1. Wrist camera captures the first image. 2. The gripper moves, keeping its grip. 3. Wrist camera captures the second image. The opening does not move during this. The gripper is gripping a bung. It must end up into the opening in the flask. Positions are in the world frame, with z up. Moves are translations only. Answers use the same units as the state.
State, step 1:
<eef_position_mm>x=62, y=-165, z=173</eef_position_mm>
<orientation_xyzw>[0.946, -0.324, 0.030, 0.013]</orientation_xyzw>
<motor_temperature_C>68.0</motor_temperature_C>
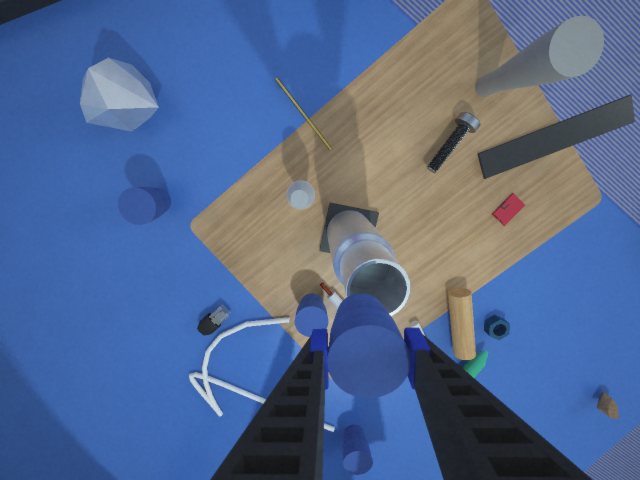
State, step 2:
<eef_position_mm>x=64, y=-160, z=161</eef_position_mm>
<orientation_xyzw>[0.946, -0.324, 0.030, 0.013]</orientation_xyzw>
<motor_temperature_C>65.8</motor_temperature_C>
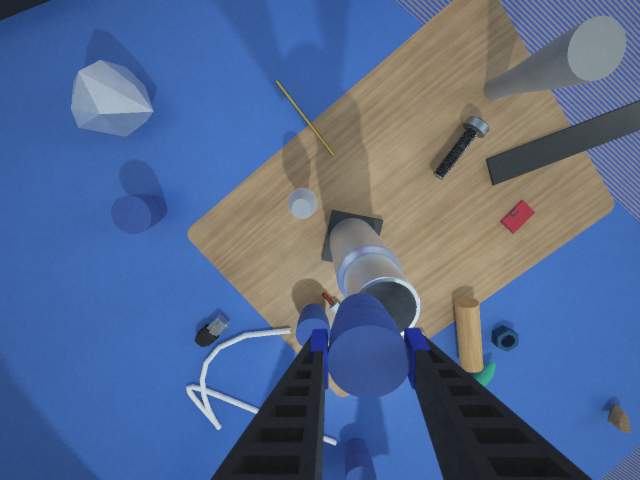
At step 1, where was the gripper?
x=62, y=-165, z=173
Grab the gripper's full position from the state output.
x=64, y=-160, z=161
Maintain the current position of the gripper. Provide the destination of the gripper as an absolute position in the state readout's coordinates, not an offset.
x=64, y=-160, z=161
